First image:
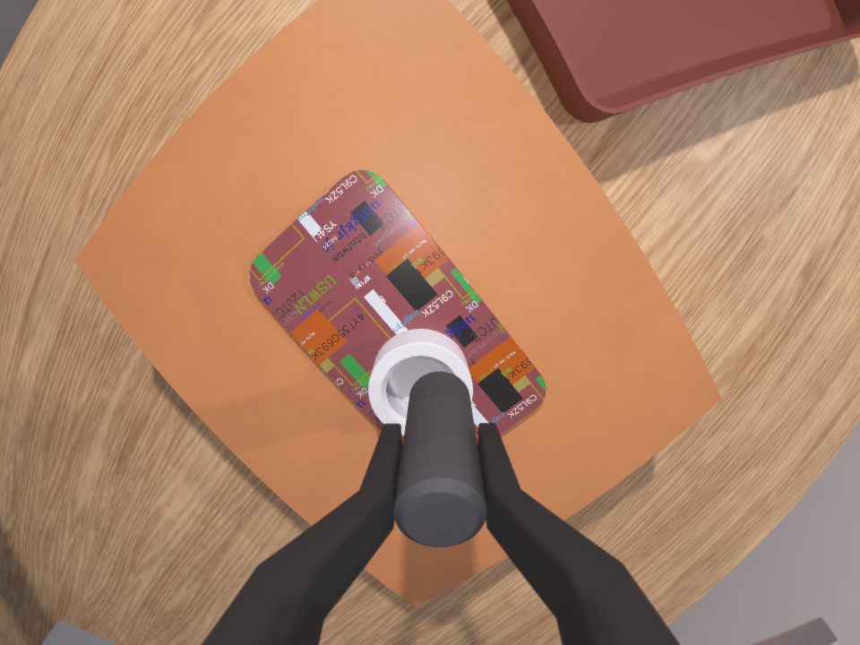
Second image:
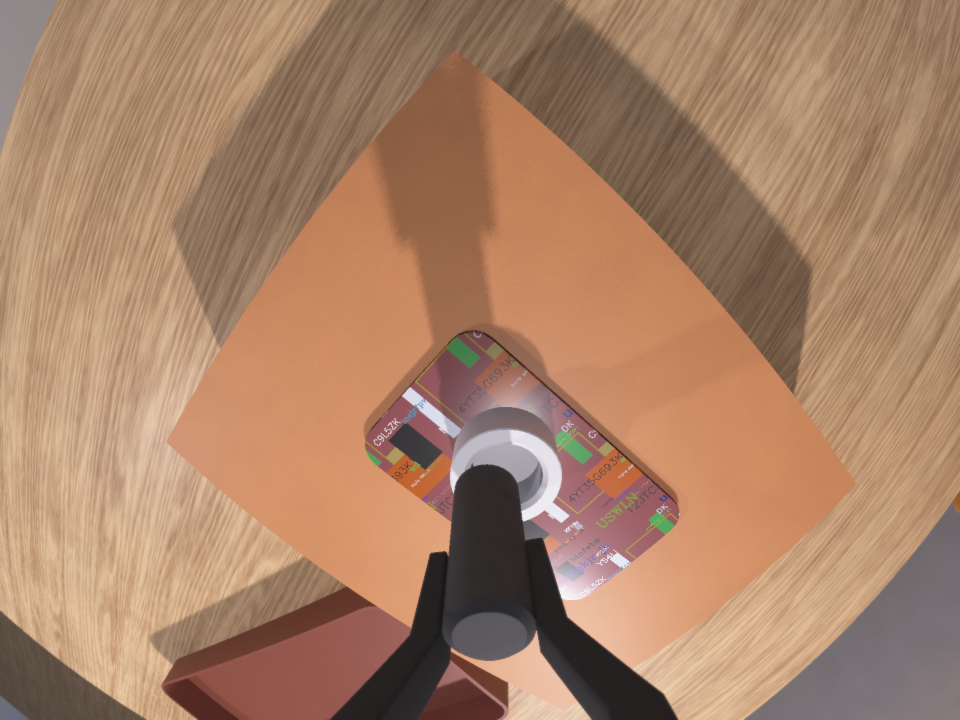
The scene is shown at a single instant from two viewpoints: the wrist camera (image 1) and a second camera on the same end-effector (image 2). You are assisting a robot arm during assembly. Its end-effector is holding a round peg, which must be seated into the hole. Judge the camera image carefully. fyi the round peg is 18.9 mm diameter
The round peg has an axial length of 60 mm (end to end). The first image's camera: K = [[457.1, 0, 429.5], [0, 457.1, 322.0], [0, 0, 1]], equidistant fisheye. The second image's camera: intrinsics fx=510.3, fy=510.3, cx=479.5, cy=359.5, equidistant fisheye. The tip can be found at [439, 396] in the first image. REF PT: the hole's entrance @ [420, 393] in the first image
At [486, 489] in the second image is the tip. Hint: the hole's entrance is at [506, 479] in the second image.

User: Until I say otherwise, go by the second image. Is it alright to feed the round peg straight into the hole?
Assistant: No. Move the round peg 5.9 mm right and 1.3 mm towards the camera. Then guide it straight in.
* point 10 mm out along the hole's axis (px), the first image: [420, 406]
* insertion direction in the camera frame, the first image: [-0.02, -0.26, 0.97]
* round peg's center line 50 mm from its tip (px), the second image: [488, 606]
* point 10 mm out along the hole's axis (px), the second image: [506, 497]
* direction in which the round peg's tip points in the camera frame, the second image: [0.00, -0.28, 0.96]
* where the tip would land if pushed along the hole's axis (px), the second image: [486, 482]
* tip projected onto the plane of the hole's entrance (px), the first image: [439, 391]
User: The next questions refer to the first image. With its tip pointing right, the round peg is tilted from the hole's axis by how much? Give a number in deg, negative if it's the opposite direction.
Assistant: 2
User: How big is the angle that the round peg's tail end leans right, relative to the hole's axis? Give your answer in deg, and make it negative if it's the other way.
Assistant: -2
